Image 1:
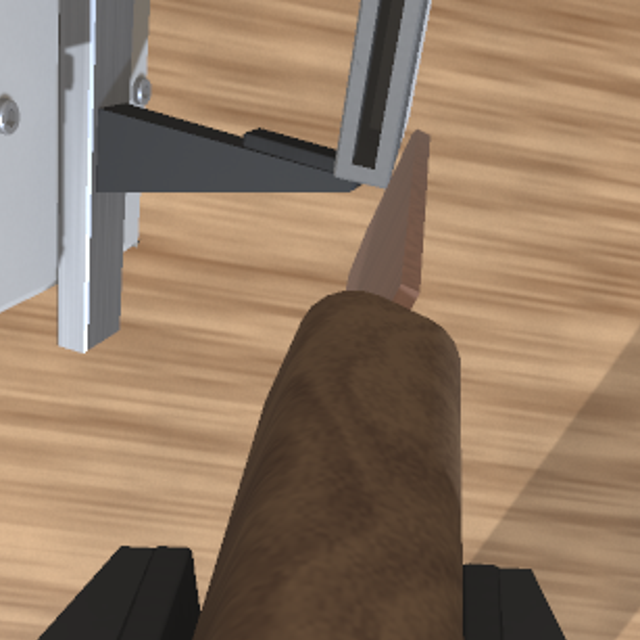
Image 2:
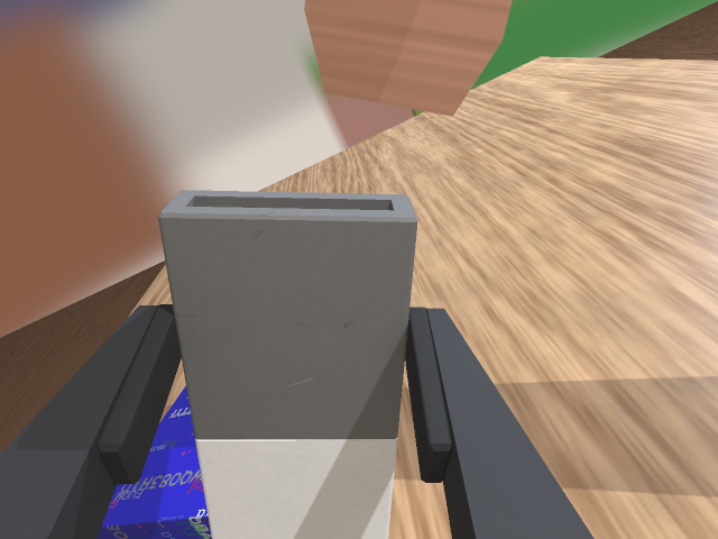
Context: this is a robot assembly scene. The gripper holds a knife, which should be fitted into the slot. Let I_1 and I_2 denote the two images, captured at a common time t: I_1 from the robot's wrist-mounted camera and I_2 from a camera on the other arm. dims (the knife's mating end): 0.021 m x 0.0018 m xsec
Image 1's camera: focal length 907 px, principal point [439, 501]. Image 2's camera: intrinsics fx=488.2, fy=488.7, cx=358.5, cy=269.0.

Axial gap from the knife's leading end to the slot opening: 10.2 mm
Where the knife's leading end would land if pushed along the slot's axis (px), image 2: [383, 191]
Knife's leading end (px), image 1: [391, 185]
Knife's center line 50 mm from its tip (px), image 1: [362, 372]
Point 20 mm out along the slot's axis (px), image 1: [364, 105]
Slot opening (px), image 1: [377, 84]
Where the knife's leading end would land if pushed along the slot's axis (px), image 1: [395, 169]
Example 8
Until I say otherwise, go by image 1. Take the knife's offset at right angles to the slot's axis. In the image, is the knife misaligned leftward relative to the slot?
No
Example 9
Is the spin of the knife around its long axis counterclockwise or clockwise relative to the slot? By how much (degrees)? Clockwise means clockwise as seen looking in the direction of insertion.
Clockwise, 14 degrees
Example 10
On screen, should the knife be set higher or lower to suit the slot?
higher
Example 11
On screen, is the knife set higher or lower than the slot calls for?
lower
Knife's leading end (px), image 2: [388, 104]
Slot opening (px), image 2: [292, 203]
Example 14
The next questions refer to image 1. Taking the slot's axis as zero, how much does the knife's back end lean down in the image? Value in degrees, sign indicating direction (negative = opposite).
7
